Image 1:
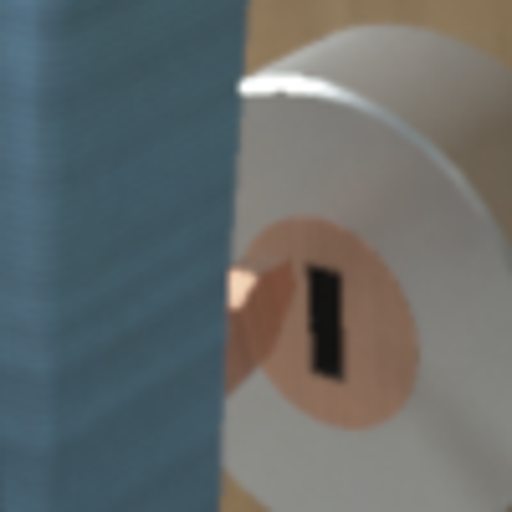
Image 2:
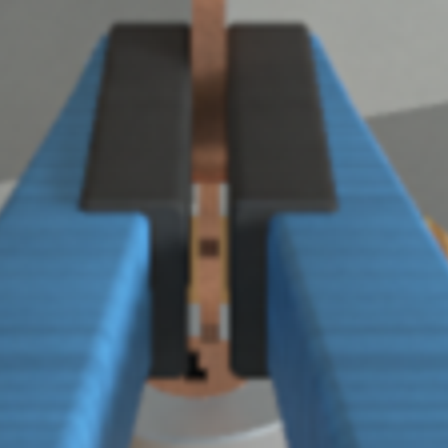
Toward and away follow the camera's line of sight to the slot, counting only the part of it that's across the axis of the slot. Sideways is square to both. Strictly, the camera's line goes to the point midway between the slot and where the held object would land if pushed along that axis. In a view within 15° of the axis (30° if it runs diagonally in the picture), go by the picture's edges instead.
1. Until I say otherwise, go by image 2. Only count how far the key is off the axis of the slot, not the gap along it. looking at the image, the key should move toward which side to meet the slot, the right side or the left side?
the left side
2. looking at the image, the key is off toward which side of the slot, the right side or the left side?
the right side
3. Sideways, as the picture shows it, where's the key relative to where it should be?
Too far right
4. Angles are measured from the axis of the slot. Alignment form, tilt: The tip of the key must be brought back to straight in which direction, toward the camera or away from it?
The tip must be brought back 13° away from the camera.
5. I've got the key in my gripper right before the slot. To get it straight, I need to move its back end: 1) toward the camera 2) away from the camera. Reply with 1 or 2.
1
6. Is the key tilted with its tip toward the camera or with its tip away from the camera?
It's tilted 13° with its tip toward the camera.
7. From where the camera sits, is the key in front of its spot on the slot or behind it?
in front
